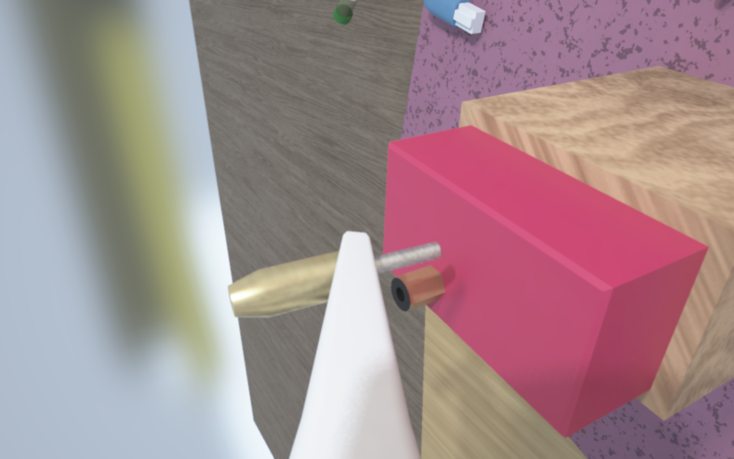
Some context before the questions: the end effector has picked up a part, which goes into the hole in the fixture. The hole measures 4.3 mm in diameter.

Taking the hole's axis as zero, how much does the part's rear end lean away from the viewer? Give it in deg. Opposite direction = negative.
+7.1

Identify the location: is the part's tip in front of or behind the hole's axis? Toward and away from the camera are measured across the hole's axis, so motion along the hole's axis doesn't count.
in front

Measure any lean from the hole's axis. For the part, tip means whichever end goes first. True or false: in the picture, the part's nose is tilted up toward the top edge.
False

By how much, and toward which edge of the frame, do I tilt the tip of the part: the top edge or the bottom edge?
3.6° toward the top edge

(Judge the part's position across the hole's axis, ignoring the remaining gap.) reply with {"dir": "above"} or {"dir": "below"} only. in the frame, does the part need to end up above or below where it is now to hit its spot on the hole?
{"dir": "below"}

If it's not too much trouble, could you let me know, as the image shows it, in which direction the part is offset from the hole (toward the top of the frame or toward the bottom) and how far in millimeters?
Toward the top of the frame, 7.7 mm
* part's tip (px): [439, 249]
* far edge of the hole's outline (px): [397, 295]
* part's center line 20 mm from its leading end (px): [360, 269]
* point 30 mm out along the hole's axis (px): [303, 328]
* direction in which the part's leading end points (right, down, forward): [0.92, -0.21, 0.32]
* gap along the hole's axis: 1.6 mm
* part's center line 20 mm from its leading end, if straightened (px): [366, 272]
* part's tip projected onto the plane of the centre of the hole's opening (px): [444, 247]
